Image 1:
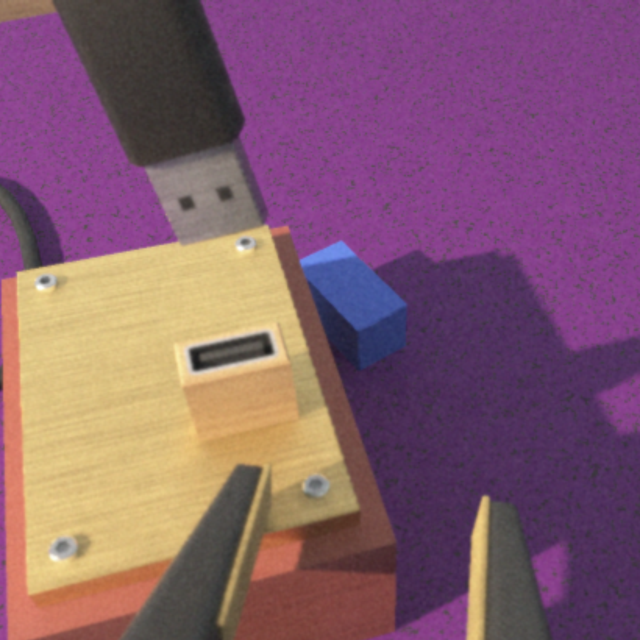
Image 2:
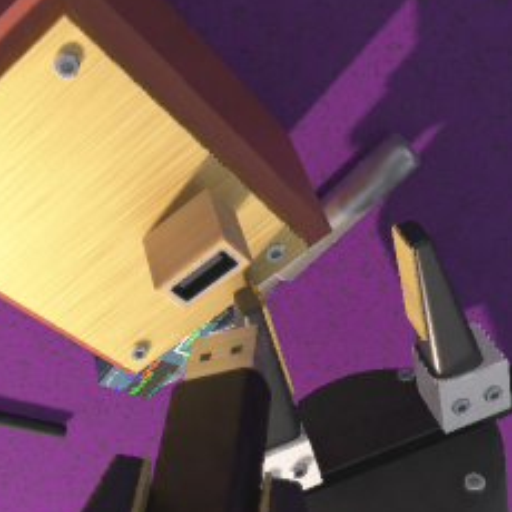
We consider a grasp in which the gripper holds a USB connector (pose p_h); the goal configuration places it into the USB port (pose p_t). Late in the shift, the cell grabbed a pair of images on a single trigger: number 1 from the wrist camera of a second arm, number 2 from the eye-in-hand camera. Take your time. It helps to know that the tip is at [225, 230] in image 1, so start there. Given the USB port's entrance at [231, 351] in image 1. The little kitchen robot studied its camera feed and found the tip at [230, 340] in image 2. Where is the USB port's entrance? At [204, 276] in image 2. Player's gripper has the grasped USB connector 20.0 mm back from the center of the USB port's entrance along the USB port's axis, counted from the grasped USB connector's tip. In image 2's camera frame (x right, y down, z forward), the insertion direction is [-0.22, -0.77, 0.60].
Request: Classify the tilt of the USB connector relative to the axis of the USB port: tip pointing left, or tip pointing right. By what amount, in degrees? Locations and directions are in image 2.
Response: 17° right

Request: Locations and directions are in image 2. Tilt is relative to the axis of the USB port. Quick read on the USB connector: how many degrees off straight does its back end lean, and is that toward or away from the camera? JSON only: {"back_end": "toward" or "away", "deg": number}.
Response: {"back_end": "toward", "deg": 11}

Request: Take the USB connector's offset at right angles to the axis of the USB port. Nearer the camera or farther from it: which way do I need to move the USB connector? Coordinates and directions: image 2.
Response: Farther from it.

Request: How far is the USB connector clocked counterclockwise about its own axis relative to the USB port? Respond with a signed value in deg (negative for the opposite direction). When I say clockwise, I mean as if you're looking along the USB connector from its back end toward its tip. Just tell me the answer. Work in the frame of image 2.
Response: -16

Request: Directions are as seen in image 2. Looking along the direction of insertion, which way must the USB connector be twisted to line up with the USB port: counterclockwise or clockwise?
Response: counterclockwise

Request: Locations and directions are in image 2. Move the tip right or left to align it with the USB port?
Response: Left

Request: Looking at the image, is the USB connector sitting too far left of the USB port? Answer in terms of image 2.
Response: No
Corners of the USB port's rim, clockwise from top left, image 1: [187, 348], [268, 331], [275, 354], [192, 372]
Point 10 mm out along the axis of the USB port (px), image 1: [220, 304]
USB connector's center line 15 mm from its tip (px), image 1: [179, 122]
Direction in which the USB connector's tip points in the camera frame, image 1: [0.26, 0.75, 0.61]
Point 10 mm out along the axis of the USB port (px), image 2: [216, 315]
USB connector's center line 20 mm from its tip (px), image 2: [215, 428]
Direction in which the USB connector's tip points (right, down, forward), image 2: [0.11, -0.70, 0.70]
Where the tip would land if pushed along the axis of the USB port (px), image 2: [204, 258]
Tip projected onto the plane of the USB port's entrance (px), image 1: [246, 332]
